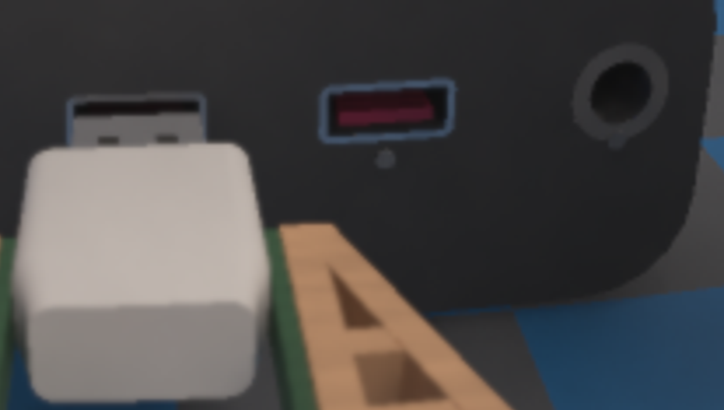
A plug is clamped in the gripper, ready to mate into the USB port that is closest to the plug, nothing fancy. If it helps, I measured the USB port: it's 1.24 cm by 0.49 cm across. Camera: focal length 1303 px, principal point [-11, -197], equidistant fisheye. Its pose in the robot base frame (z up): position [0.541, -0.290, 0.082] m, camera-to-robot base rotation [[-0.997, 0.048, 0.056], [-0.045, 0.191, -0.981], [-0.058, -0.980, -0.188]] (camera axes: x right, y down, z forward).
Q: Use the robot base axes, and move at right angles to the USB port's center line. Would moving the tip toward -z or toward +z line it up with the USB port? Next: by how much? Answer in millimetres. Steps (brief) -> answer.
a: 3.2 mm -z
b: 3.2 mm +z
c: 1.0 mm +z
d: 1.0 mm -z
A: Move to the right ≈ -0.1 mm, along [-1.00, 0.05, 0.01]
Move away from the viewer ≈ 1.0 mm, along [-0.01, 0.00, -1.00]
z: -0.1 × 0.01 + 1.0 × -1.0 = -1.0 mm
So: d

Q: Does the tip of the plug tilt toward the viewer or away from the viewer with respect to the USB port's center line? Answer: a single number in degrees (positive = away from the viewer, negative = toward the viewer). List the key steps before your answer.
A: Tip at [137, 135]
30 mm back along its center line: [141, 306]
If it were straight, that would be at [142, 308]
The difference has a component of 1.5 px toward the viewer
At about 11.06 px/mm, that's 1.5 / 11.06 = 0.1 mm
Its back end leans asin(0.1 / 30) = 0° that way
So: 0

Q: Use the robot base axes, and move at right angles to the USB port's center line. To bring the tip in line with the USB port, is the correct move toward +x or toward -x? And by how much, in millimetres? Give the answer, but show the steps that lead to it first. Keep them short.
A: Move to the right ≈ -0.1 mm, along [-1.00, 0.05, 0.01]
Move away from the viewer ≈ 1.0 mm, along [-0.01, 0.00, -1.00]
x: -0.1 × -1.0 + 1.0 × -0.01 = 0.1 mm
So: 0.1 mm +x

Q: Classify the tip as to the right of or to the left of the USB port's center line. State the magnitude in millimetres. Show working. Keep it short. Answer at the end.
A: Tip at [137, 135], USB port at [136, 123]
Gap along the axis ≈ 5.0 mm
Pushed straight in, it lands at [137, 114]
Its miss has a component of 0.9 px to the right
Scale that way ≈ 10.14 px/mm
Offset = 0.9 / 10.14 = 0.1 mm
So: 0.1 mm right

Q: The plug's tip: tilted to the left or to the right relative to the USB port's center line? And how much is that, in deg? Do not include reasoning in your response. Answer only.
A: 0°

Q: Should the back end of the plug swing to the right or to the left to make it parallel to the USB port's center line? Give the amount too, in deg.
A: 0°

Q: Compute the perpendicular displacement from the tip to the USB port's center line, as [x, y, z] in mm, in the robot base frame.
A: [0.1, 0.0, -1.0]

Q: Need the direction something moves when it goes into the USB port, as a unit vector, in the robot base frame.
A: [-0.05, -1.00, 0.00]

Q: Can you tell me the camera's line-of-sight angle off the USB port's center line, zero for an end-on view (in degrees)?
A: 25

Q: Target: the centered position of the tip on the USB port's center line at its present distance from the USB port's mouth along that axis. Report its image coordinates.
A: [137, 145]
